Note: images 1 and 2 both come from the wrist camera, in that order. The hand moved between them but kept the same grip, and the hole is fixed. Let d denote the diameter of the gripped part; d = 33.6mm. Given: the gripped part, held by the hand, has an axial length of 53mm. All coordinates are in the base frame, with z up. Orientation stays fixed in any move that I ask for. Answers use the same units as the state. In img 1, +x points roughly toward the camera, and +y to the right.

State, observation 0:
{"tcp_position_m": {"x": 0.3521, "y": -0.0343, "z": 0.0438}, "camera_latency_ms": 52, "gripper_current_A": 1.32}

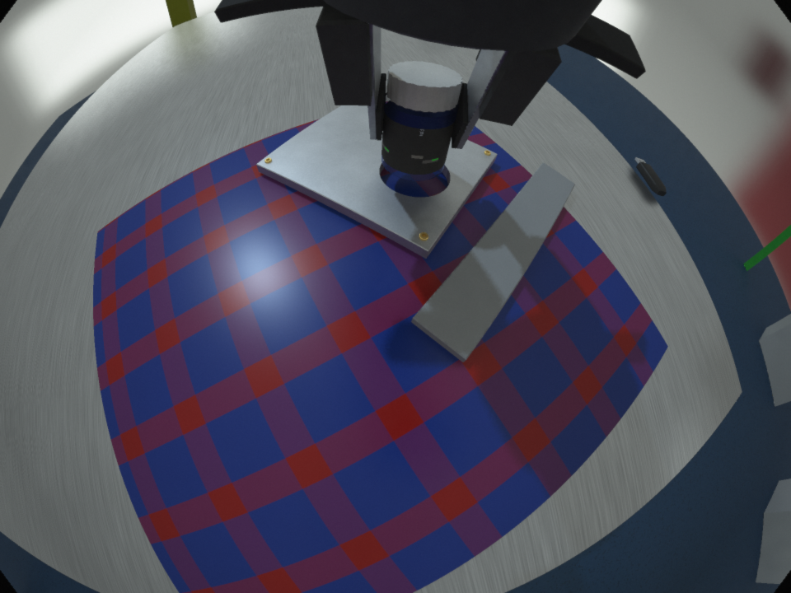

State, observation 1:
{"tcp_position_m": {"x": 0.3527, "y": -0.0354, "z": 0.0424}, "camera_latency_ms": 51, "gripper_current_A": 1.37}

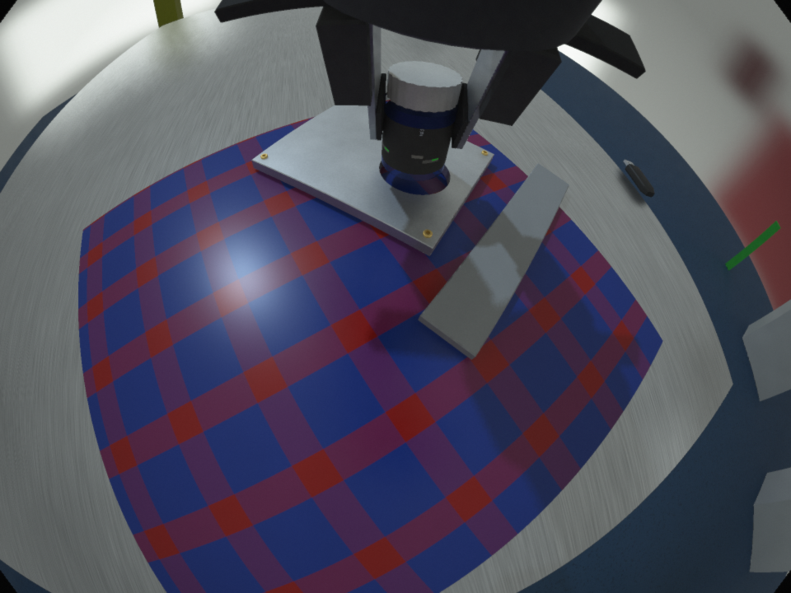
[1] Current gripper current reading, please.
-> 1.37 A
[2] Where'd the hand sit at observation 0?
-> {"x": 0.3521, "y": -0.0343, "z": 0.0438}
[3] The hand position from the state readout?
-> {"x": 0.3527, "y": -0.0354, "z": 0.0424}
